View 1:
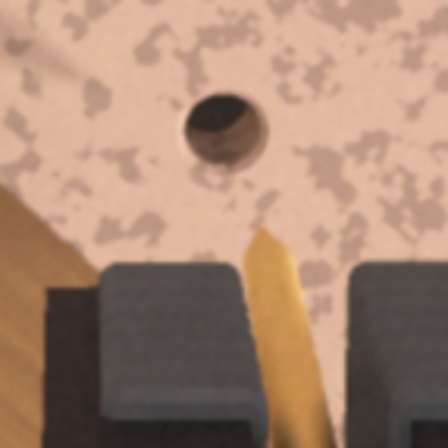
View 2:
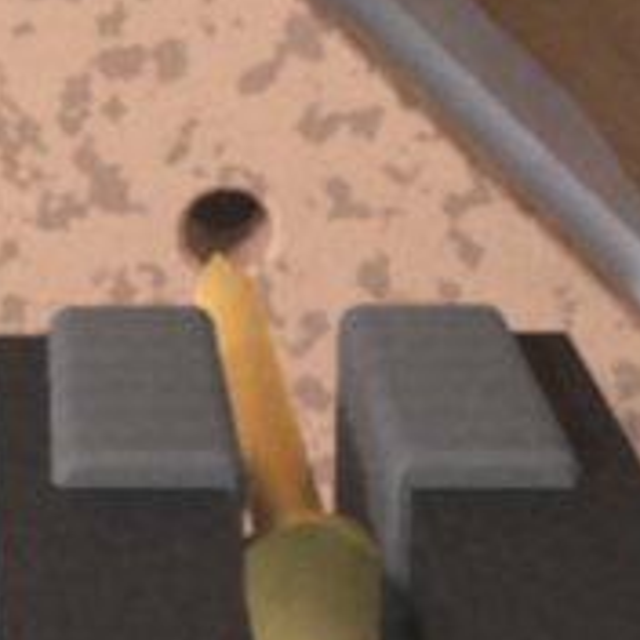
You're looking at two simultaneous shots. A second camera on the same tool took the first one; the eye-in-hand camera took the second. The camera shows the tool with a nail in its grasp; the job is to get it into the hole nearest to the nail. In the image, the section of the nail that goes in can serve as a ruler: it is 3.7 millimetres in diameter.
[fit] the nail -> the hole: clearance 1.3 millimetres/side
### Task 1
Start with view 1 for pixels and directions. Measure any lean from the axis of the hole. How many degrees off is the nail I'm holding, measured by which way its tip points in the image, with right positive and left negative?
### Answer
3°

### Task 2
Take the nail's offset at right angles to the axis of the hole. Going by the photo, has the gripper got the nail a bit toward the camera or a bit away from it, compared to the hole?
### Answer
A bit away from the camera, 3.5 mm.

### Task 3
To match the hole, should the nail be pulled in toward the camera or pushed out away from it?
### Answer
Pulled in
